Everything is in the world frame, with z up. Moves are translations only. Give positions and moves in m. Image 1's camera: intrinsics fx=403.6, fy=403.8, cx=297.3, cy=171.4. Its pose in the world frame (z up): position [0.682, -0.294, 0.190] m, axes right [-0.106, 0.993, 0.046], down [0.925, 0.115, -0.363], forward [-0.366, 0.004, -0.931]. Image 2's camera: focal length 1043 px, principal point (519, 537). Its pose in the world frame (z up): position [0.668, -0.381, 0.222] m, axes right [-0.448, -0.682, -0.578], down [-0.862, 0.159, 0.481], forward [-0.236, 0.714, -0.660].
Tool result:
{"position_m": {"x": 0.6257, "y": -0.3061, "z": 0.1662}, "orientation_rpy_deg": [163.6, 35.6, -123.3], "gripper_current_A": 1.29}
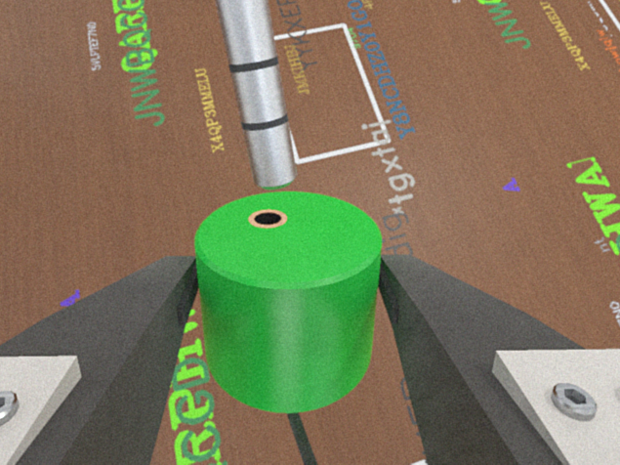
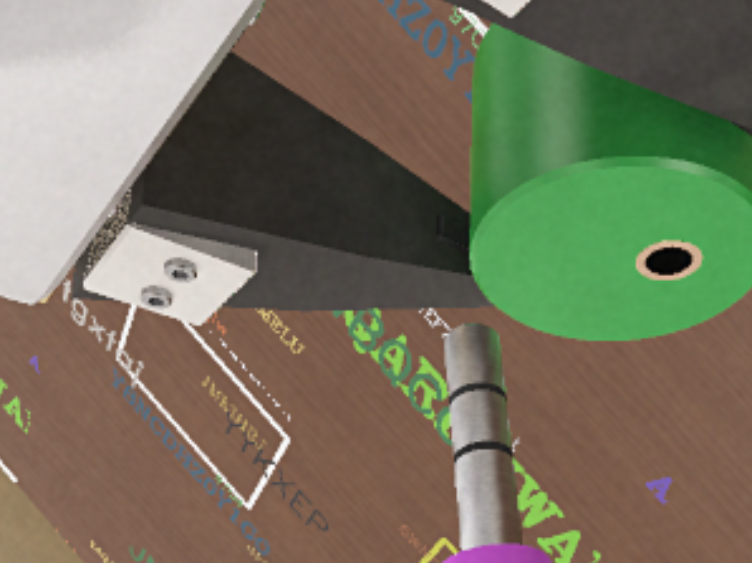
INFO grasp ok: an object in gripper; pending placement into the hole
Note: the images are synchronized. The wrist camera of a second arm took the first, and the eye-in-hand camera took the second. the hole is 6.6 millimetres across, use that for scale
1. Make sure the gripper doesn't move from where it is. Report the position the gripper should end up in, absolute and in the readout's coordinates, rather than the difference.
{"x": 0.6257, "y": -0.3061, "z": 0.1662}
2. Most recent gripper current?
1.29 A
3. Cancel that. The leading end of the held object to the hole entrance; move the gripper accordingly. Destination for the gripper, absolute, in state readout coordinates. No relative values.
{"x": 0.6212, "y": -0.3089, "z": 0.1279}
